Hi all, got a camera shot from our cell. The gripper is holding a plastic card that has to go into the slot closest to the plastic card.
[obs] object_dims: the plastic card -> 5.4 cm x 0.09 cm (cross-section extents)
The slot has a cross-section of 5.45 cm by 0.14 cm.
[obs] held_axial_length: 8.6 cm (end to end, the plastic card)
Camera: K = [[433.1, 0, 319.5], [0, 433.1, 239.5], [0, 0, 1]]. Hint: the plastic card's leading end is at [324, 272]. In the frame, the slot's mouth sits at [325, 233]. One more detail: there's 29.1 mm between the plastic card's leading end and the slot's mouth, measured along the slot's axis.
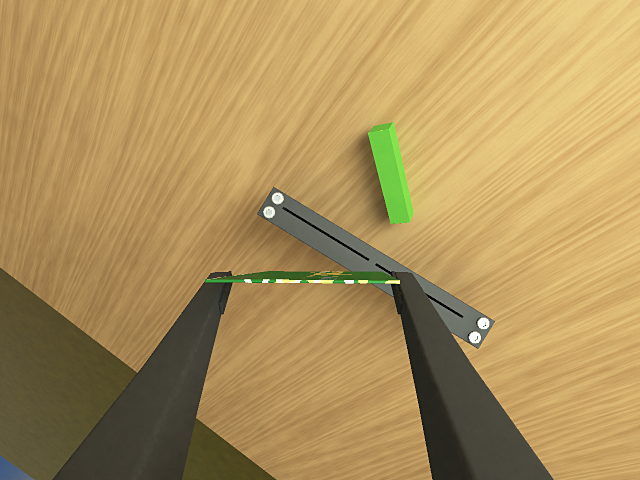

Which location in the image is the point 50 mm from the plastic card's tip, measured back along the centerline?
[313, 276]

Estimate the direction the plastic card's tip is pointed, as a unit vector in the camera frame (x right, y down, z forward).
[0.09, 0.05, 1.00]

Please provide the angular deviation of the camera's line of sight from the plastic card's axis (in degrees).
5°

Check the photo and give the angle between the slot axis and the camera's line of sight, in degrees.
2°

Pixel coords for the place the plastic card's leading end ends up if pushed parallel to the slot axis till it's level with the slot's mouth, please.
[325, 268]

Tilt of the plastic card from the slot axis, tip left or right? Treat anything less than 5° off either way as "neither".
neither

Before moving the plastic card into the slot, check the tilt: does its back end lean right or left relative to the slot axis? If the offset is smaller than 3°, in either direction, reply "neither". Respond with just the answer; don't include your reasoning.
left

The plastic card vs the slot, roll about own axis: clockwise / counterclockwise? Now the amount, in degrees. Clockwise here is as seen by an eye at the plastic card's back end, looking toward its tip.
counterclockwise, 31°

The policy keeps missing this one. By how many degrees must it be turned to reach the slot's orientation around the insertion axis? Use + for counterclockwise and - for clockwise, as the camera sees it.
-31°

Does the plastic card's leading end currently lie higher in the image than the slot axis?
no

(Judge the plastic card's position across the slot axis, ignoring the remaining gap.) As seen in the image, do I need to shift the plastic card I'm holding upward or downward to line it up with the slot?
upward

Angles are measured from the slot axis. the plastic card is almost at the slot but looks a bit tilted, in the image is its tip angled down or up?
its tip is angled down.
